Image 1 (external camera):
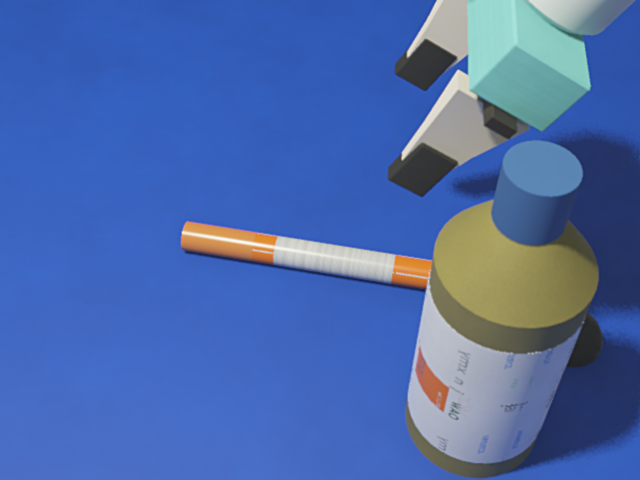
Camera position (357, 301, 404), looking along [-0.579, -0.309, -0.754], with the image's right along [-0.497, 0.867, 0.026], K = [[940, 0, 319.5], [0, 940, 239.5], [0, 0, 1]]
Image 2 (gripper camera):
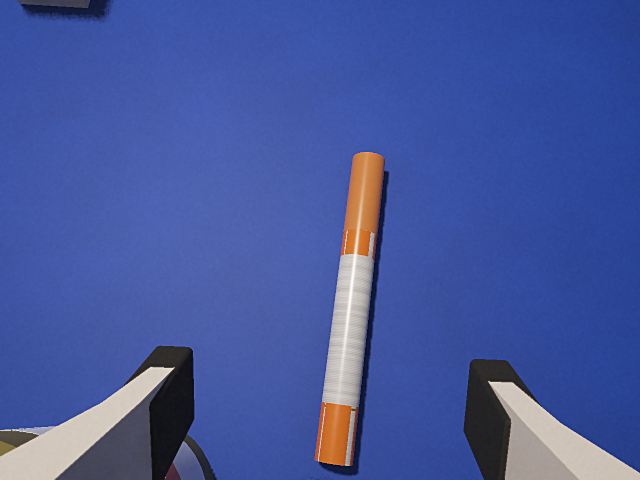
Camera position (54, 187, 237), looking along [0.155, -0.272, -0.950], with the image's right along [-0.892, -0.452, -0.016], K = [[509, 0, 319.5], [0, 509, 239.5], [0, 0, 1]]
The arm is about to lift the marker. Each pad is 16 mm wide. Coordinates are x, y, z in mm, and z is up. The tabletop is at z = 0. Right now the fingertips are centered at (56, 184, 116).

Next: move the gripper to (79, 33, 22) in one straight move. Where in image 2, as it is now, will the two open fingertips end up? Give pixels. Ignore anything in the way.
(360, 87) and (486, 91)

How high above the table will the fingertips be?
22 mm

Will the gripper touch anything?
No

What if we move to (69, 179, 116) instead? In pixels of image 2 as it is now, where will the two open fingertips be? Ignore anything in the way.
(156, 340) and (419, 351)

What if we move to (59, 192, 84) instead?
(197, 411) and (416, 421)

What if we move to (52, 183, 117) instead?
(208, 390) and (484, 403)

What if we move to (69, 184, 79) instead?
(187, 369) and (393, 378)

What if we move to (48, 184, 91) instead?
(242, 402) and (470, 412)
